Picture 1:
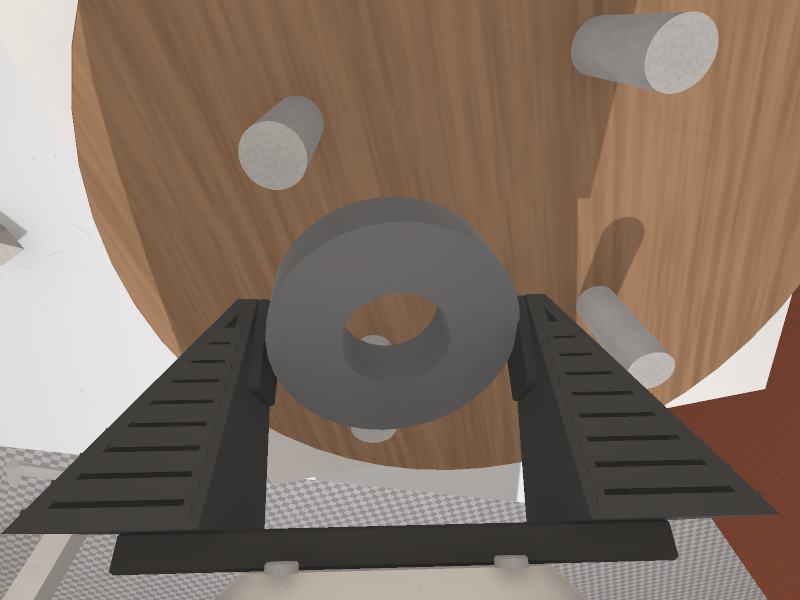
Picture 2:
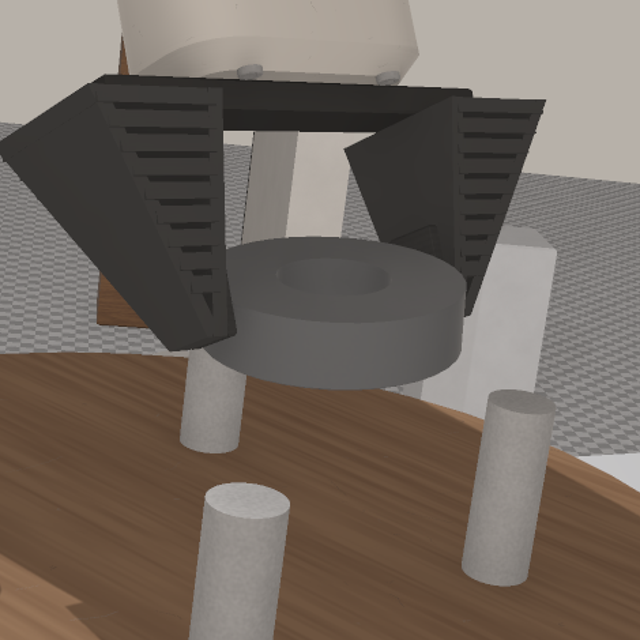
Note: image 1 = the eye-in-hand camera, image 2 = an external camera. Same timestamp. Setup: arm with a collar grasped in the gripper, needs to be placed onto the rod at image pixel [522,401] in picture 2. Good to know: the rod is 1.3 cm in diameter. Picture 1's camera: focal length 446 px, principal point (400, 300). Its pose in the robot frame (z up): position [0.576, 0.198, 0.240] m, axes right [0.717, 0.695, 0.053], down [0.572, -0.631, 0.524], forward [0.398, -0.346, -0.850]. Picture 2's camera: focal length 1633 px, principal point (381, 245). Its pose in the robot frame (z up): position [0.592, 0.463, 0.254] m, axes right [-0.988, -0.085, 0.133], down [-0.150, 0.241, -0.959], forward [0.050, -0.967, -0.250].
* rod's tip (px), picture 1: (273, 156)
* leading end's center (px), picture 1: (389, 306)
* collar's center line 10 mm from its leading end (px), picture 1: (394, 332)
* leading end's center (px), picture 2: (330, 339)
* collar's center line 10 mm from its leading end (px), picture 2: (333, 291)
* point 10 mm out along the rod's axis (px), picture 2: (530, 351)
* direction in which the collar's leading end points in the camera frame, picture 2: [-0.06, 0.95, 0.30]
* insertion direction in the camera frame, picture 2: [-0.13, 0.96, 0.25]
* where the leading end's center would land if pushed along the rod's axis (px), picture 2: (328, 357)
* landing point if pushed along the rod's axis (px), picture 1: (388, 297)
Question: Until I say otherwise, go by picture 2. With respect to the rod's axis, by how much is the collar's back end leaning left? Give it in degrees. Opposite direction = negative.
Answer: +4.0
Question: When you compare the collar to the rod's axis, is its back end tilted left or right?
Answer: left
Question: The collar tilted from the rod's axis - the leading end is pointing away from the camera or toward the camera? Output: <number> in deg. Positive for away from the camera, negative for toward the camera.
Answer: +3.2
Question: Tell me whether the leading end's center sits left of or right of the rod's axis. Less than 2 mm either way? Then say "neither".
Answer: left
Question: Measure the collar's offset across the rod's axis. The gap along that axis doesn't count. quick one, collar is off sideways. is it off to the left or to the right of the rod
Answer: to the left
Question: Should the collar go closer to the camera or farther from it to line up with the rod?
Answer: Closer
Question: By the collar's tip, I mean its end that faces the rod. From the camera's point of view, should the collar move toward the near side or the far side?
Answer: Toward the near side.
